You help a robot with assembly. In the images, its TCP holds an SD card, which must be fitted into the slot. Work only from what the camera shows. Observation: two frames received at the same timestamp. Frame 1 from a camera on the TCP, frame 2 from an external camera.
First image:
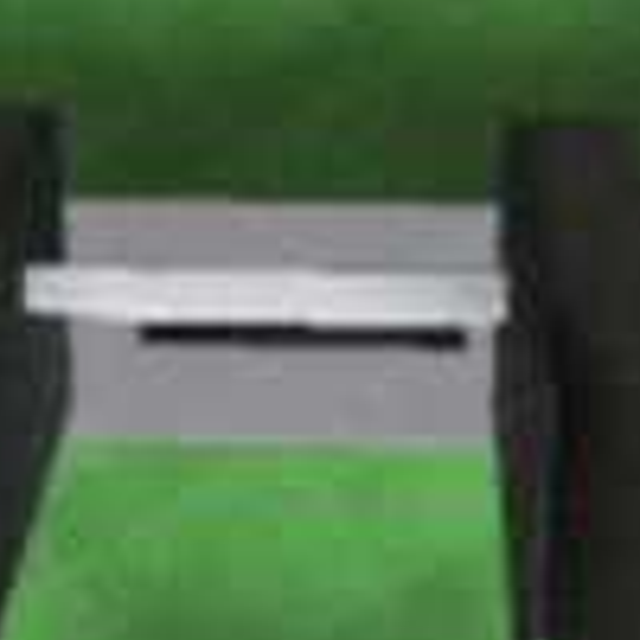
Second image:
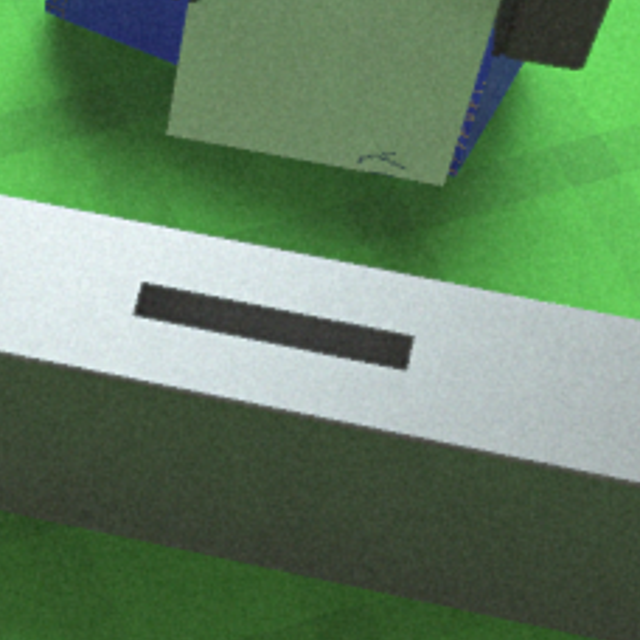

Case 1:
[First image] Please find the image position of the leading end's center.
(297, 305)

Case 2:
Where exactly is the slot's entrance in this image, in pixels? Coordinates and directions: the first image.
(303, 321)

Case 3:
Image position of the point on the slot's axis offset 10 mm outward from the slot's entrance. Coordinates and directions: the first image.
(296, 318)

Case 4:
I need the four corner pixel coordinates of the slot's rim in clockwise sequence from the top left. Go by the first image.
(138, 291), (469, 296), (468, 351), (137, 345)

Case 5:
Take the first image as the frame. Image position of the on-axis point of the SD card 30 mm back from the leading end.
(269, 291)

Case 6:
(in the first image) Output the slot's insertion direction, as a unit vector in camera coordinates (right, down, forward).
[0.01, 0.12, 0.99]

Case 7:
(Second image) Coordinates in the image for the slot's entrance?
(272, 325)

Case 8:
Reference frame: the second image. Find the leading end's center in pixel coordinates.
(305, 152)

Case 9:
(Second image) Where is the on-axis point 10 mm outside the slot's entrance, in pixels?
(290, 254)

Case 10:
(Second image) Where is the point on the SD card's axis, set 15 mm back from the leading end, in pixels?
(336, 21)

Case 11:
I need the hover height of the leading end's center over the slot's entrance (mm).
23.6 mm

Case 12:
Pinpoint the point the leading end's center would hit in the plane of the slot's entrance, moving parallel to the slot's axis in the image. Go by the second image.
(262, 329)

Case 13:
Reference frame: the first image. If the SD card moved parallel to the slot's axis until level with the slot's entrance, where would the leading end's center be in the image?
(314, 312)

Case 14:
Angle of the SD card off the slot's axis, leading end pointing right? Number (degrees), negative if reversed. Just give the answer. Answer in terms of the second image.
0.4

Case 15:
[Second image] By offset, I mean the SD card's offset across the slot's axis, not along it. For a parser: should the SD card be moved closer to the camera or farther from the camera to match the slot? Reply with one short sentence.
It should be moved farther from the camera.

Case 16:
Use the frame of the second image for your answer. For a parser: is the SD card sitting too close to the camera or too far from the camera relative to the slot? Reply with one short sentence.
It is too close to the camera.
